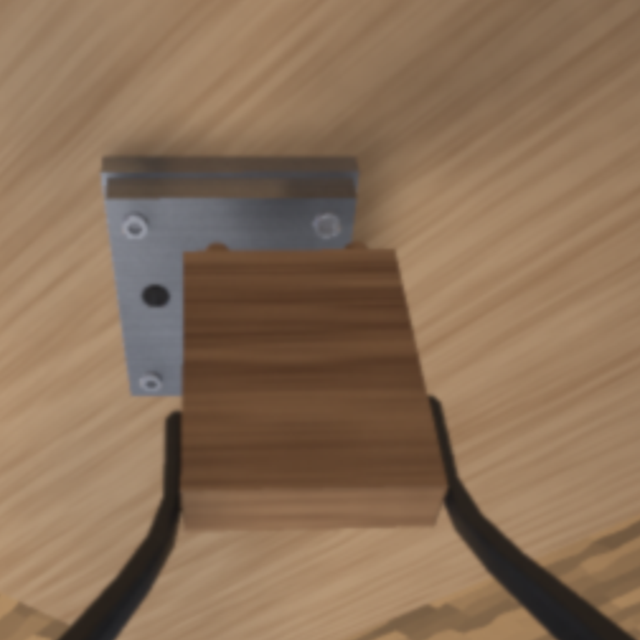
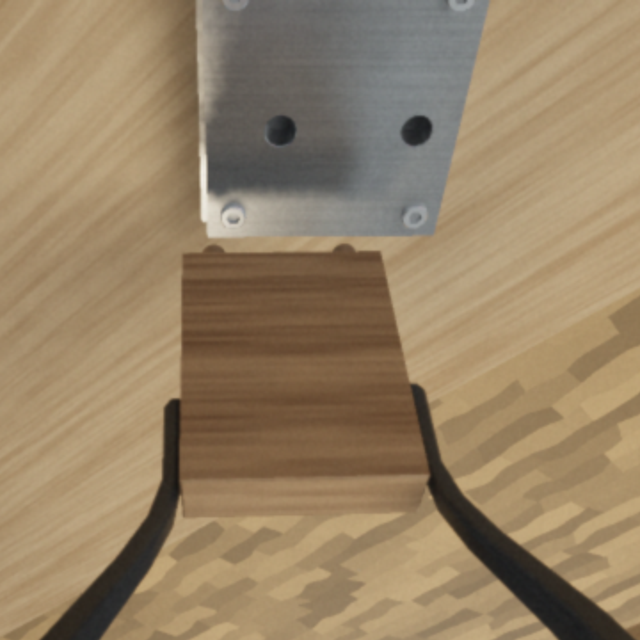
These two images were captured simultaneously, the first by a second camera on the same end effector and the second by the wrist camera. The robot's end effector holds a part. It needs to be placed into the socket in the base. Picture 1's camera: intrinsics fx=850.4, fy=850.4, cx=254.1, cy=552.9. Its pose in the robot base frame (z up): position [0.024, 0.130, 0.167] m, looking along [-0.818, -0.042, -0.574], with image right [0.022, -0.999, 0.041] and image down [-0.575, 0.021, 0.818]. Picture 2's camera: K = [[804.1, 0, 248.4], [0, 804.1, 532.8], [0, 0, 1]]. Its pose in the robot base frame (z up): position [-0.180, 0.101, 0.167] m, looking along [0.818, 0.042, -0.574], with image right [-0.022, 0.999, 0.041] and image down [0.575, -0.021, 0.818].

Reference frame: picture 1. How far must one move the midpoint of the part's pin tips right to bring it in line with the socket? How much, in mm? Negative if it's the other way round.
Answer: -14.8
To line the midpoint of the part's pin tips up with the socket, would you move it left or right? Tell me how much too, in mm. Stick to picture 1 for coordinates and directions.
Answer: 14.8 mm left
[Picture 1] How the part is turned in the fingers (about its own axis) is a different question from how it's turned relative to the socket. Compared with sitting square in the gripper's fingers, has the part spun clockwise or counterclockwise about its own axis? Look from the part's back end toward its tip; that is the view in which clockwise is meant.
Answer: clockwise
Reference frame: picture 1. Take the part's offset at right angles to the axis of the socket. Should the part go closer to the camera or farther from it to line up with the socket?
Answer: Farther
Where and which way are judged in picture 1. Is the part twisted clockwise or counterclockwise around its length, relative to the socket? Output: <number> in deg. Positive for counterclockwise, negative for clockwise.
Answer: 0
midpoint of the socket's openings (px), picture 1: (217, 296)
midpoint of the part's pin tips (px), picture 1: (286, 250)
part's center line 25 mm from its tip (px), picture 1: (295, 337)
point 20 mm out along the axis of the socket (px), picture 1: (218, 358)
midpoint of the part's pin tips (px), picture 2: (278, 252)
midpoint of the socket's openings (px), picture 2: (348, 131)
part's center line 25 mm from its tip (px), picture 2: (286, 334)
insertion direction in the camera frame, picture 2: [-0.04, -0.82, 0.57]
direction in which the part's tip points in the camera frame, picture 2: [-0.04, -0.82, 0.57]
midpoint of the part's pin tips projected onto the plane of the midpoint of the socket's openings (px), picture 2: (275, 220)
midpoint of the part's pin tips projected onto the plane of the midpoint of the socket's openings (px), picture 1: (282, 216)
